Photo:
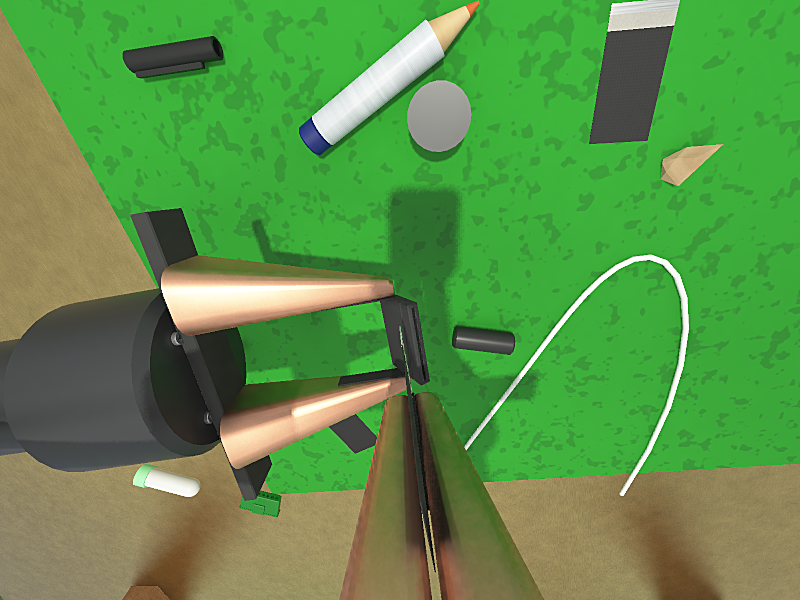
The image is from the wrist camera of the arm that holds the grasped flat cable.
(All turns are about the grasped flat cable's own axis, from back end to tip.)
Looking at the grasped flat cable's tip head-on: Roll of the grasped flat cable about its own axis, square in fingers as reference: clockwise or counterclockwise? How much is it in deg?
clockwise, 2°
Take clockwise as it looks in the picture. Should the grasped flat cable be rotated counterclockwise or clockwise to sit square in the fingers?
clockwise
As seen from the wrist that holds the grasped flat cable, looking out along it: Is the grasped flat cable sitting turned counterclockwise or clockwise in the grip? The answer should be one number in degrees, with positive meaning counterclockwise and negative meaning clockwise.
2
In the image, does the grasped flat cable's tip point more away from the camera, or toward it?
away
